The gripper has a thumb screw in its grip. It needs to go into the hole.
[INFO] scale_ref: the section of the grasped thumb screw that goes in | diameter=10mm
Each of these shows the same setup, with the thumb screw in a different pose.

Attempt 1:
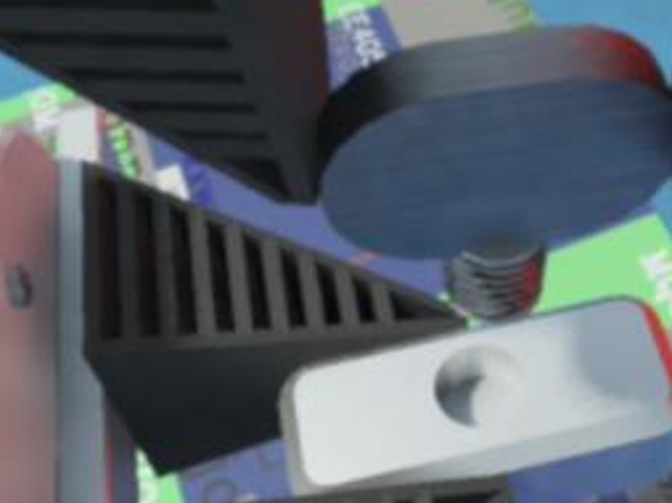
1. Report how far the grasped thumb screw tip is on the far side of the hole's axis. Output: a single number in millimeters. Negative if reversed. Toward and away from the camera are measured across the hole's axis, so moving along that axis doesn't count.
-2
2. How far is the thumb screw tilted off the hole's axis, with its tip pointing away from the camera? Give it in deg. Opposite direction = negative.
1
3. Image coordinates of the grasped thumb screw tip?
[493, 284]
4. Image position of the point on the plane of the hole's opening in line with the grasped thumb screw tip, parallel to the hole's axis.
[506, 401]

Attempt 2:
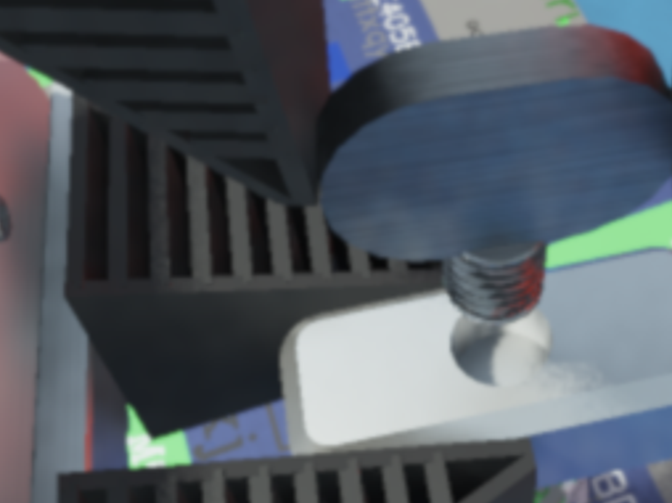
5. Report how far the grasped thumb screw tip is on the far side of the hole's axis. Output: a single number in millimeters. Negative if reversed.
0
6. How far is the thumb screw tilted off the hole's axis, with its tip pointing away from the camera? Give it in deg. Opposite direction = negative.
1
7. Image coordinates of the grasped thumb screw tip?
[493, 284]
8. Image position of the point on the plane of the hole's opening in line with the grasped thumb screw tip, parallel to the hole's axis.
[500, 340]
